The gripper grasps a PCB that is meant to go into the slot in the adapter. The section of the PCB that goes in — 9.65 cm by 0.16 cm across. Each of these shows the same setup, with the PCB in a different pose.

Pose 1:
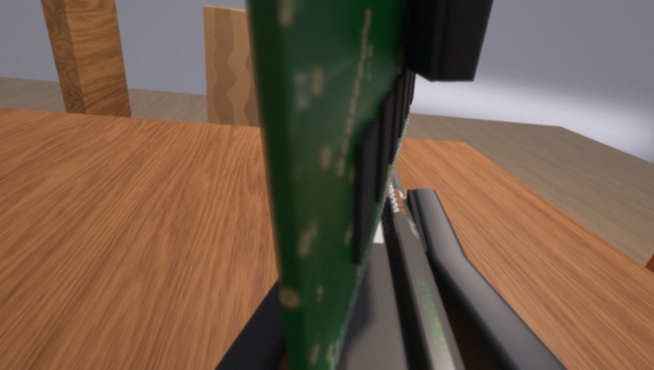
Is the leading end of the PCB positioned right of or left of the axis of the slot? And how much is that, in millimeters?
right, 0.6 mm
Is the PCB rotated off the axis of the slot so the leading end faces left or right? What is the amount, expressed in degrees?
left, 1°
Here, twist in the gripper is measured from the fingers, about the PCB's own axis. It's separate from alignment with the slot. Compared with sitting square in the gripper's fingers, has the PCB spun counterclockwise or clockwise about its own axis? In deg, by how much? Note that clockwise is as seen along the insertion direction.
clockwise, 14°
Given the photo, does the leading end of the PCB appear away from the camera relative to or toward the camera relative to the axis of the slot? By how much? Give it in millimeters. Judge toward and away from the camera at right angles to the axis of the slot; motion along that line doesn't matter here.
toward, 9.9 mm
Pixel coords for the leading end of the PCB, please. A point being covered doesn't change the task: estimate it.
(383, 194)

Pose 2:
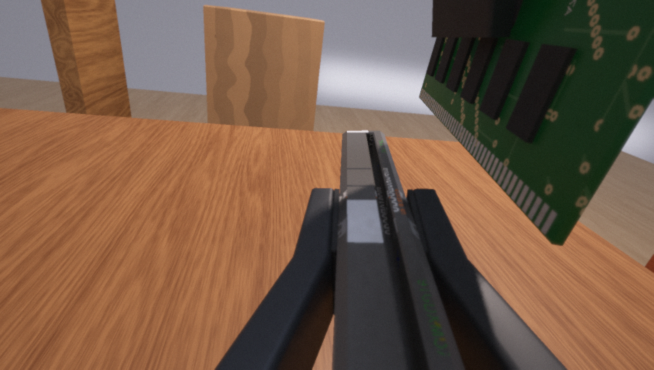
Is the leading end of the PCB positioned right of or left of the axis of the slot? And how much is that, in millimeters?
right, 16.9 mm
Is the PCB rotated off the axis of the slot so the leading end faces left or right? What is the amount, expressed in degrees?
left, 11°
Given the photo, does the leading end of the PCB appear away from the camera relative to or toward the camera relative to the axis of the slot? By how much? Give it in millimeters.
away, 18.4 mm
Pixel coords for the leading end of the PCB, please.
(455, 136)

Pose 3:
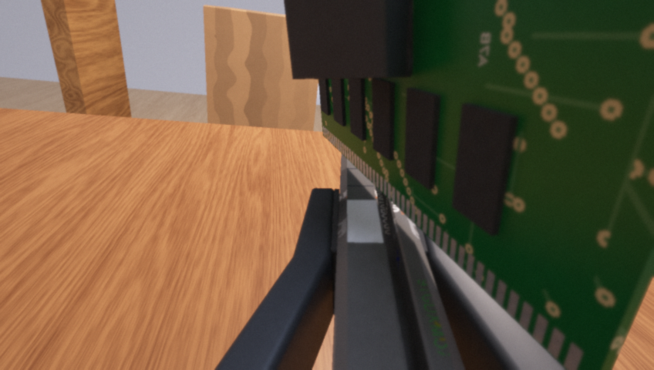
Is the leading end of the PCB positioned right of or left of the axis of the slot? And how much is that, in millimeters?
right, 0.8 mm
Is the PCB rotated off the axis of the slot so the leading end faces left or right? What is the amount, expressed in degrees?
right, 3°
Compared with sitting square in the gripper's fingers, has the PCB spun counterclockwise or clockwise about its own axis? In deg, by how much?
clockwise, 26°
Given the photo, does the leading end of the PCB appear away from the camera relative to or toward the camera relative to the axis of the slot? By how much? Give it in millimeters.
toward, 6.5 mm
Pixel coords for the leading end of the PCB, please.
(385, 192)

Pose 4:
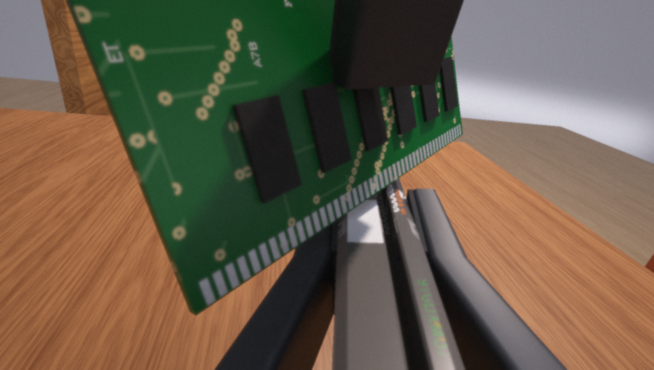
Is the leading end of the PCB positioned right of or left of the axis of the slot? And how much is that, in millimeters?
right, 0.6 mm
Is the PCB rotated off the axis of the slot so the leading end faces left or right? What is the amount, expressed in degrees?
right, 13°
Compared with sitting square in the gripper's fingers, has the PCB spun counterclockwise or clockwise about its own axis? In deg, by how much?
counterclockwise, 21°
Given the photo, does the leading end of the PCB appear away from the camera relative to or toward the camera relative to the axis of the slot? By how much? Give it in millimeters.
toward, 4.5 mm
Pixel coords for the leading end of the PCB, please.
(384, 186)

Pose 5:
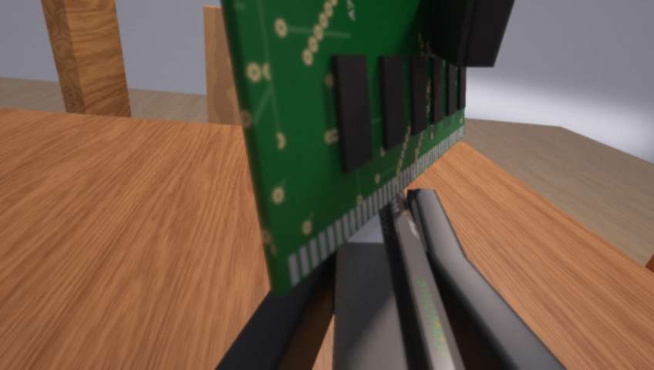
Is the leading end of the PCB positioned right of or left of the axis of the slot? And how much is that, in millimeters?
right, 7.8 mm
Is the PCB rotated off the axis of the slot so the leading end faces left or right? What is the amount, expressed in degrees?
right, 7°
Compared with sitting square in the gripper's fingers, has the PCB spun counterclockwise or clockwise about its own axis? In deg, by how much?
clockwise, 29°
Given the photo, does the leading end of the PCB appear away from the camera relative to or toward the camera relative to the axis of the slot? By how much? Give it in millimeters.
toward, 3.9 mm
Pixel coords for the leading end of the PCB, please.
(416, 175)

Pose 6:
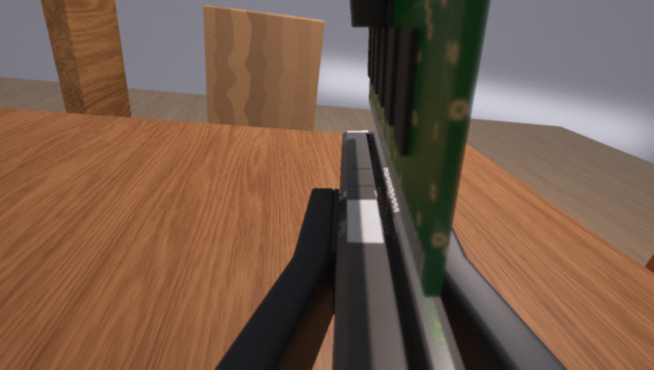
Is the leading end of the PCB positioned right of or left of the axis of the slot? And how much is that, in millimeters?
0.0 mm
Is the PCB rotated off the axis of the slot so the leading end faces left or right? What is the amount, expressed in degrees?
0°
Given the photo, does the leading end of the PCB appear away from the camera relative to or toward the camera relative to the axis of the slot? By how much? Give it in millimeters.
0.0 mm
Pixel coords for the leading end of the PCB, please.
(384, 145)

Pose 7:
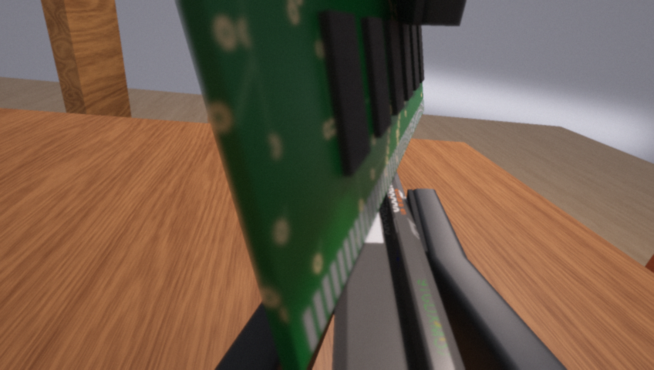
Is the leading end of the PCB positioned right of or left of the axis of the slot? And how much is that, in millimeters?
right, 3.0 mm
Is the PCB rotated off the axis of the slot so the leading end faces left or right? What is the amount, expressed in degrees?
right, 9°
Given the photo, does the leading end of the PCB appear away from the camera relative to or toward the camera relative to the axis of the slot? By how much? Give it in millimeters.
toward, 12.0 mm
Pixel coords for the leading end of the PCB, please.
(397, 160)

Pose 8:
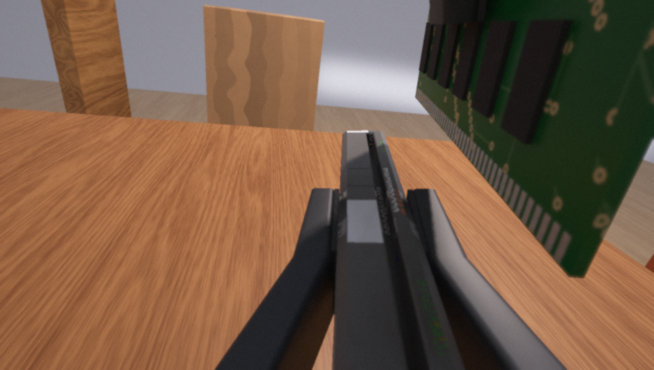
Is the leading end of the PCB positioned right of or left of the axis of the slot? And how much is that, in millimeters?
right, 15.3 mm
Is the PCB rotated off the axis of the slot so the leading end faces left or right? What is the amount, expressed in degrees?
left, 4°
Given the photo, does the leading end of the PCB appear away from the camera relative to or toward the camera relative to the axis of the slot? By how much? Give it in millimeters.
away, 6.3 mm
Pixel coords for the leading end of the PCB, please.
(452, 138)
